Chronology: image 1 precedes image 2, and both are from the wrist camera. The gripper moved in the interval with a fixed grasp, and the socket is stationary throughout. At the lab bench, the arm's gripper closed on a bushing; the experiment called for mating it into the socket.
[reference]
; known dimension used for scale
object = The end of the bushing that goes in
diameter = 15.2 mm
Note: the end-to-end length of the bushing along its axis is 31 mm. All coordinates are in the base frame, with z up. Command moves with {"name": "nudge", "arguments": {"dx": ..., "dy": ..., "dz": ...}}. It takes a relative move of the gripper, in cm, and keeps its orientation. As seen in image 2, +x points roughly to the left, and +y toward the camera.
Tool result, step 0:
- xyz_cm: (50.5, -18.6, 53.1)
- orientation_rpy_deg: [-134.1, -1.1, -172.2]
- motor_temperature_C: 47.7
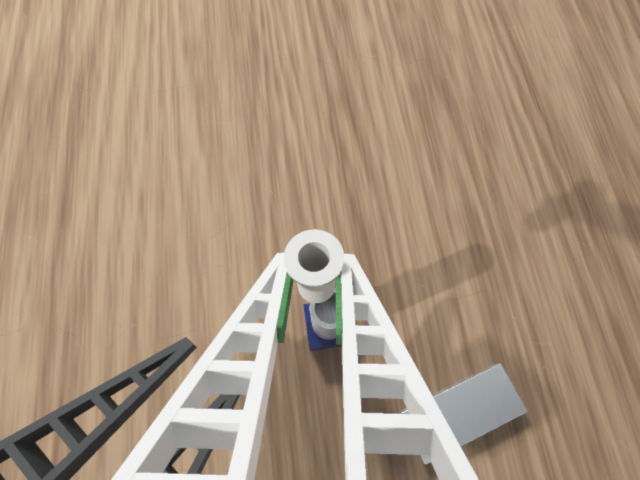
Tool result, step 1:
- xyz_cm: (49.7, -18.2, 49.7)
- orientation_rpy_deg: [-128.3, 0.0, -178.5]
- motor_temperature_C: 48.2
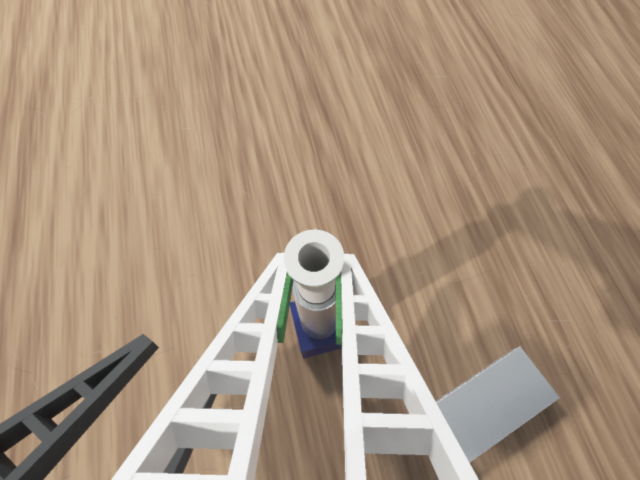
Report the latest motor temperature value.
48.2 C
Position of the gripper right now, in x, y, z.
(49.7, -18.2, 49.7)
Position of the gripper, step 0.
(50.5, -18.6, 53.1)
